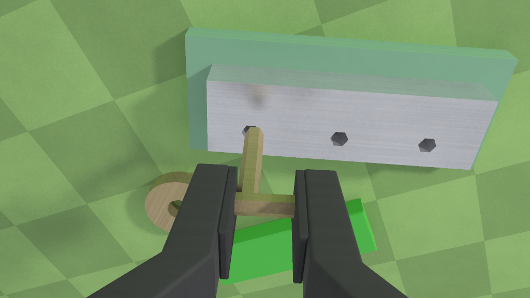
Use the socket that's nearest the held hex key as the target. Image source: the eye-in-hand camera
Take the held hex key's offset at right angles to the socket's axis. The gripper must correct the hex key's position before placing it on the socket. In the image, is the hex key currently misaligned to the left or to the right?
To the right
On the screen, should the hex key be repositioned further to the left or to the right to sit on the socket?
It should be repositioned further to the left.
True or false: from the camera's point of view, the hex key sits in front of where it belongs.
True
